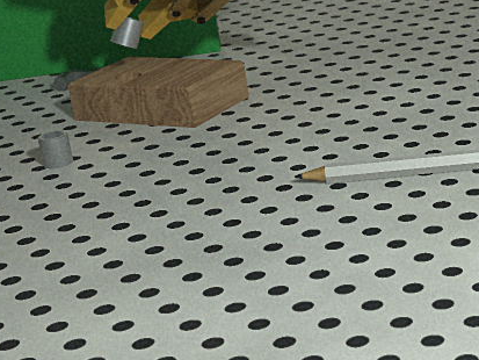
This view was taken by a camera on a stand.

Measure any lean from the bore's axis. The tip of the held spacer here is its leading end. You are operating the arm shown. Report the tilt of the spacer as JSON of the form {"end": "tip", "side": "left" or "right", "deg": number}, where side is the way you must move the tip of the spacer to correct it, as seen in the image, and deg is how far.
{"end": "tip", "side": "right", "deg": 26}
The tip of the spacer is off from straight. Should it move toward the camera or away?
away
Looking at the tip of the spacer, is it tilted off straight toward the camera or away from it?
Toward
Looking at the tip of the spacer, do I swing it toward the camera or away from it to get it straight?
Away
